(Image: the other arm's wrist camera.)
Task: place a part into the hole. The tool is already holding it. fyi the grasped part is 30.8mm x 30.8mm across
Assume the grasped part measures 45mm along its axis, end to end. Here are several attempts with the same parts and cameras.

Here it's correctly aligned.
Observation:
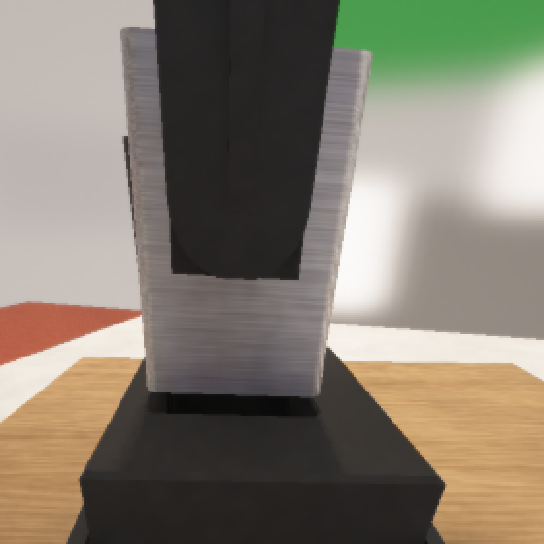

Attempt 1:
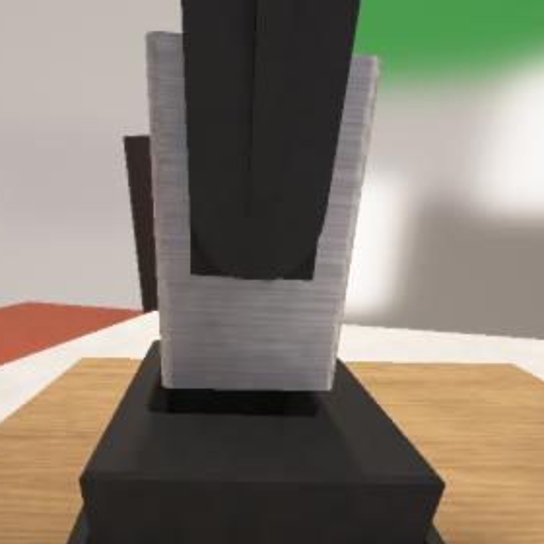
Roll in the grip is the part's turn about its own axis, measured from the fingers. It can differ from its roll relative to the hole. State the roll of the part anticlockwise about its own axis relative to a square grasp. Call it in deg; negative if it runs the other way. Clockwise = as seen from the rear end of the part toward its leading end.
0.0

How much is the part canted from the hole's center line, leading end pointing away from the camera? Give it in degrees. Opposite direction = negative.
-3.5

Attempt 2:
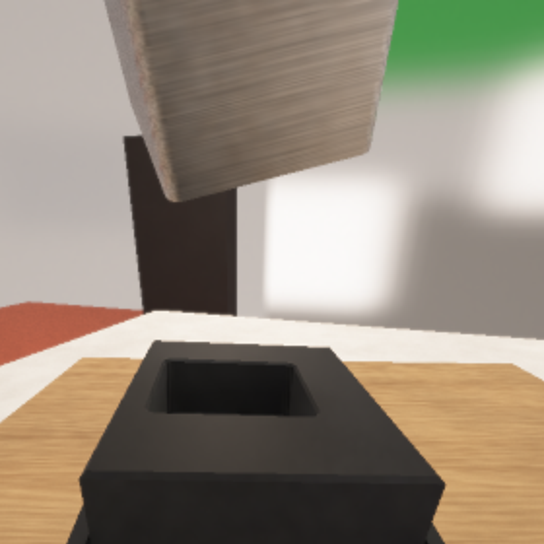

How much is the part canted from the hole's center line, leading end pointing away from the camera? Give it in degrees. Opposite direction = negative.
33.7

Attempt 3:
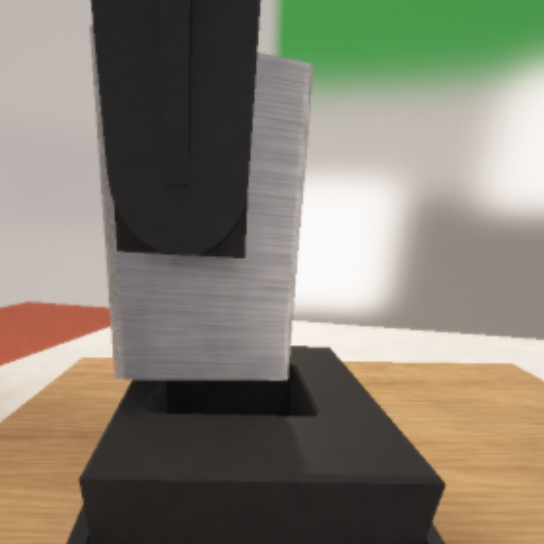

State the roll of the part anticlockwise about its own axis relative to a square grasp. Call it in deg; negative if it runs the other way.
11.8

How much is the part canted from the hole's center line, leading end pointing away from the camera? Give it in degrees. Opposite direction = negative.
-9.8

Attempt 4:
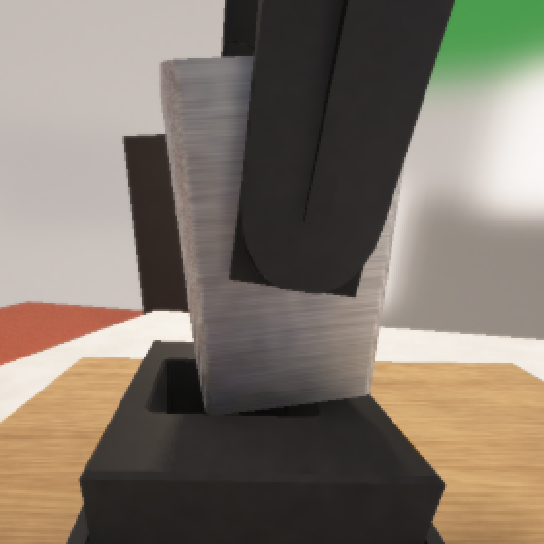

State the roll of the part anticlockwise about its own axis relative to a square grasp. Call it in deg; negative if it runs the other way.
-0.2

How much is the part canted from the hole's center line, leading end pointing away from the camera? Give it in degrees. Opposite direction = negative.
6.5

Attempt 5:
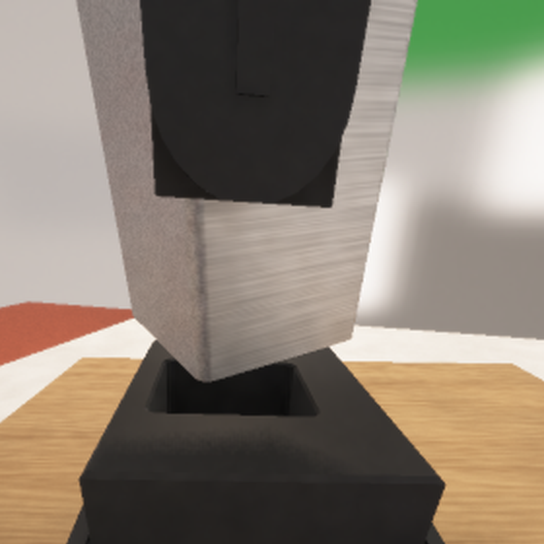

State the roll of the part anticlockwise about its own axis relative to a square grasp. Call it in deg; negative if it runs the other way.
26.8

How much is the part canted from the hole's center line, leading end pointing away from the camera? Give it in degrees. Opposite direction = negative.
10.8
